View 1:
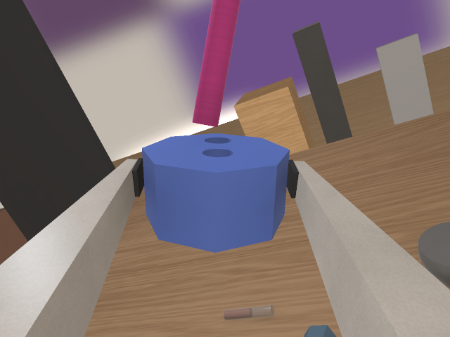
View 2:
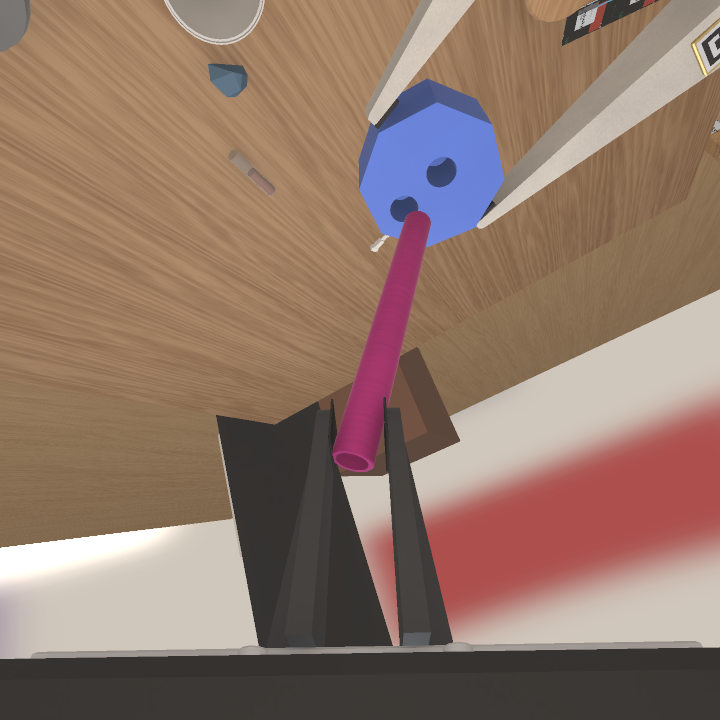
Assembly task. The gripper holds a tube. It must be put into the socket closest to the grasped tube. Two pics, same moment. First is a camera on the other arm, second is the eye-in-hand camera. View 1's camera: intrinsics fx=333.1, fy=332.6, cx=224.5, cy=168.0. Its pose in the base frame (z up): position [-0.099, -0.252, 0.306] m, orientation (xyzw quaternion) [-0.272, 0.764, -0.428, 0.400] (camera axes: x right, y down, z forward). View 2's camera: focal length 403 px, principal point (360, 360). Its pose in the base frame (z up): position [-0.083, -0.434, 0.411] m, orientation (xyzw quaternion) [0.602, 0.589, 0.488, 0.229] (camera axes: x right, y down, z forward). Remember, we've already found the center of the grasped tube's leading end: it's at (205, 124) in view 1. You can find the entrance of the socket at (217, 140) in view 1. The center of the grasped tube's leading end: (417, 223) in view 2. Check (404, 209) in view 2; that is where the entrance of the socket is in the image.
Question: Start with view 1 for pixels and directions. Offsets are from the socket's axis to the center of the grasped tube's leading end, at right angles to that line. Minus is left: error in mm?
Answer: -6.7 mm

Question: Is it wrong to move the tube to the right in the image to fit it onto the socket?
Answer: No
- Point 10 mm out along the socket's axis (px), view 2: (405, 219)
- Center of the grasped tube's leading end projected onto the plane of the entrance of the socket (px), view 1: (205, 141)
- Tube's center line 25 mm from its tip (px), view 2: (409, 251)

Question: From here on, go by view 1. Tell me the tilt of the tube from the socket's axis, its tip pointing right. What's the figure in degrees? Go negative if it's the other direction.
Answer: -10

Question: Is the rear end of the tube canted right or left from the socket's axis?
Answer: Right
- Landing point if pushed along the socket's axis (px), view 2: (415, 214)

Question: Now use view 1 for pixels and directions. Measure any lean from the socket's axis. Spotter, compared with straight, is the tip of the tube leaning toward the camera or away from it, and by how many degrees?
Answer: Toward the camera, 10°
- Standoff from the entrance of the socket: 8.6 mm
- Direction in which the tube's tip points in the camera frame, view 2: [0.24, -0.75, 0.62]
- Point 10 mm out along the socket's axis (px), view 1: (217, 121)
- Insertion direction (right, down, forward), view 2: [-0.01, -0.75, 0.66]

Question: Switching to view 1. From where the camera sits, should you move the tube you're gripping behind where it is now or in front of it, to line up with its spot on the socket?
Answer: Behind
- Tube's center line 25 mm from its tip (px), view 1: (213, 76)

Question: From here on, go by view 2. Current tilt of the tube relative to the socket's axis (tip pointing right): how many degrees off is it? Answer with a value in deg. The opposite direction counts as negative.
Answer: 14
